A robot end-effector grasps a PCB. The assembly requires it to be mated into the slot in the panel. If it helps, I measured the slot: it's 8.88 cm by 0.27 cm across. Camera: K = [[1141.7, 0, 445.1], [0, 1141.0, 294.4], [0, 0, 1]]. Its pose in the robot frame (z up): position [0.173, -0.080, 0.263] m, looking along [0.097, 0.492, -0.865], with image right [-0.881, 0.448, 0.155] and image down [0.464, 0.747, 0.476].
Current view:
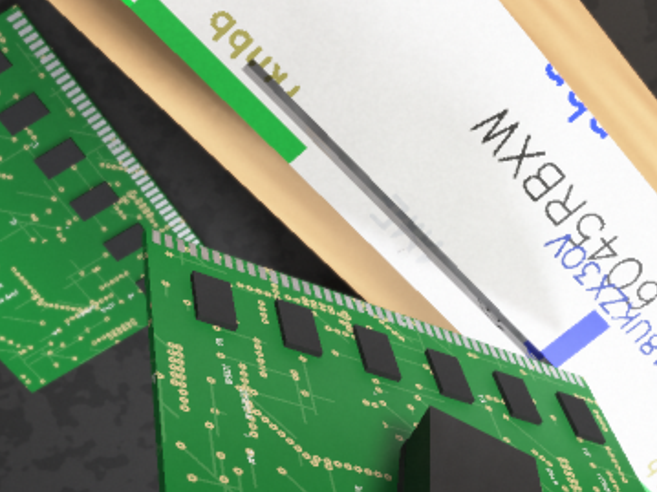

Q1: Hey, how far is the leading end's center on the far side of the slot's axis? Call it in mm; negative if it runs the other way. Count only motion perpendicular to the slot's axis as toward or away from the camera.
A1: +5
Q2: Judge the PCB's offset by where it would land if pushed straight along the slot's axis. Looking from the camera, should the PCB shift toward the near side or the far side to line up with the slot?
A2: Near side
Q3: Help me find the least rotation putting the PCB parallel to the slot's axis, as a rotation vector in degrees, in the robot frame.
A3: [9, 2, 0]
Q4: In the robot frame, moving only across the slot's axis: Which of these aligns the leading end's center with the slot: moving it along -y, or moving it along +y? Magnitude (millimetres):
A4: -y, 2 mm
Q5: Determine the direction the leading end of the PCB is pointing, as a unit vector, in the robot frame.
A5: [0.03, -0.15, -0.99]
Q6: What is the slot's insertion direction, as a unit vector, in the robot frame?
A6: [0.00, 0.00, -1.00]
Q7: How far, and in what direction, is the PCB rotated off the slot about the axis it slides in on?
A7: 20 degrees counterclockwise
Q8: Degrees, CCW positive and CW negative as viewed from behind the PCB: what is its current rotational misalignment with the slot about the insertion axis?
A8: 20°
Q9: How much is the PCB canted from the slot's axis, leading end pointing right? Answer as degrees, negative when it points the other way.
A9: -4
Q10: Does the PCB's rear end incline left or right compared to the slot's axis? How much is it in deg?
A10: right, 4°
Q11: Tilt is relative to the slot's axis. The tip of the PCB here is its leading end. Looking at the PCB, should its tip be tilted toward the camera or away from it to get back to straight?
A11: away
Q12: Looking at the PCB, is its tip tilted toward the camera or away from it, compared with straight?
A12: toward
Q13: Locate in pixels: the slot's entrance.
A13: x=420, y=239
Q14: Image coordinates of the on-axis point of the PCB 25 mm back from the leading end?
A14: x=418, y=406
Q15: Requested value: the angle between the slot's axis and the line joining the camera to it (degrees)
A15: 27°
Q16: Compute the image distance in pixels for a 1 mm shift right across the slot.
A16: 5.5
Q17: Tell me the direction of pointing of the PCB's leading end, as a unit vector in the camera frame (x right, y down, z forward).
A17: [-0.25, -0.57, 0.78]
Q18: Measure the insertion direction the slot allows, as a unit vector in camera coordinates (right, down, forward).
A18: [-0.16, -0.48, 0.87]
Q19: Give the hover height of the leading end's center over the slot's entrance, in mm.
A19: 14 mm
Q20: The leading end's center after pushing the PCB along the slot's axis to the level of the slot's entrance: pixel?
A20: x=377, y=275
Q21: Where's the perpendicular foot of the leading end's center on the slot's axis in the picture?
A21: x=431, y=275
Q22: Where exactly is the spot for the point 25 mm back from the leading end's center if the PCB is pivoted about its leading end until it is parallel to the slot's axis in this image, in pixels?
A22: x=403, y=392
